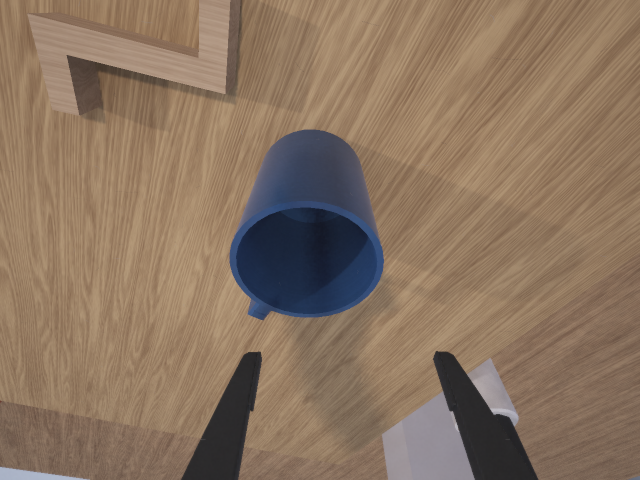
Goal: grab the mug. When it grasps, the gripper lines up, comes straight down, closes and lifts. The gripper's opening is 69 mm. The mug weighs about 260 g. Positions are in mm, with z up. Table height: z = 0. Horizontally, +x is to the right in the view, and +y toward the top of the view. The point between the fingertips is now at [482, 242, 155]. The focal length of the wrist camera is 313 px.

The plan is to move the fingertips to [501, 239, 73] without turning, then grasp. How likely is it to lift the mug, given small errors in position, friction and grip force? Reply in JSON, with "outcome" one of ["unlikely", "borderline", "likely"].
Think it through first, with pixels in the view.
Open fingertips: [313, 238] and [425, 238]
Their height above the table: 73 mm
Way in: clear.
The fingers overlap it by 31 mm from their tips.
Width at the pads: 3 mm
Once gripped, the pads press on it head-on.
Weight: about 260 g
Center of mass: [305, 216], 42 mm horizontally from the middle of where it's gripped
The pads can hold that.
Answer: {"outcome": "likely"}
